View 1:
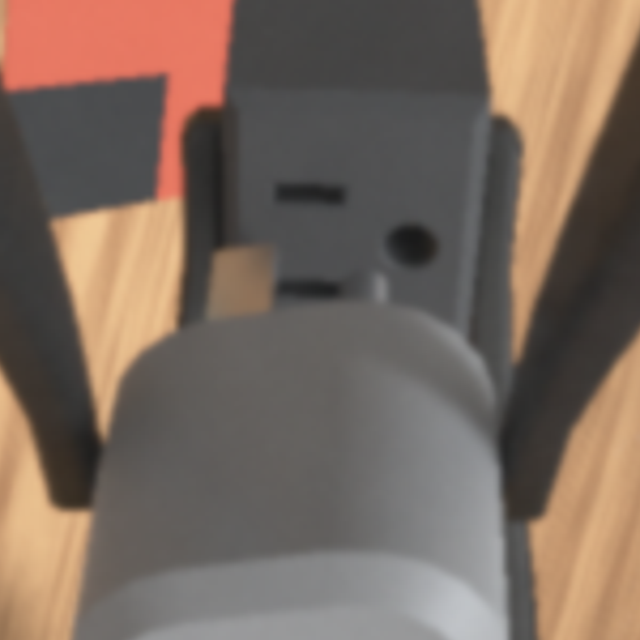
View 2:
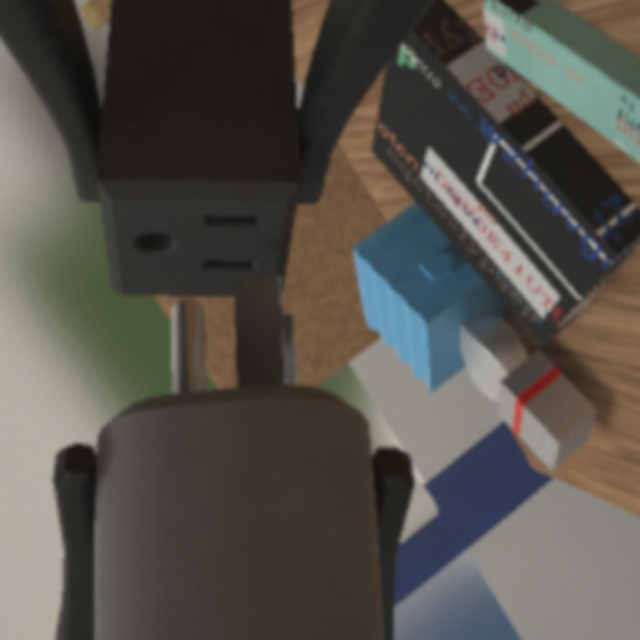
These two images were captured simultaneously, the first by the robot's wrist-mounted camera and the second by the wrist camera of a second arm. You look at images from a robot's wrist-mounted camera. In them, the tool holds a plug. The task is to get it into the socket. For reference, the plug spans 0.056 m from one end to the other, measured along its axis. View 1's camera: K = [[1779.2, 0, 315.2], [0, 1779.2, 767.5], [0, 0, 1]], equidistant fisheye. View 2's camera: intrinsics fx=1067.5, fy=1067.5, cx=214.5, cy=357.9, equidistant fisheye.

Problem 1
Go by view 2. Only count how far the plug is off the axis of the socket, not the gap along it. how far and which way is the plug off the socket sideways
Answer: 5 mm right
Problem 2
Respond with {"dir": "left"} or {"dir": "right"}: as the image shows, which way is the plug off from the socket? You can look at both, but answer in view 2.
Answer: {"dir": "right"}
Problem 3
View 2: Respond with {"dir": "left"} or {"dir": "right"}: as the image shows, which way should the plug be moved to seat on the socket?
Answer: {"dir": "left"}
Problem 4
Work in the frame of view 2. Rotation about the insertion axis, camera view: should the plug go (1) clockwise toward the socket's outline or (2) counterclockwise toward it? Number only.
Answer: 1
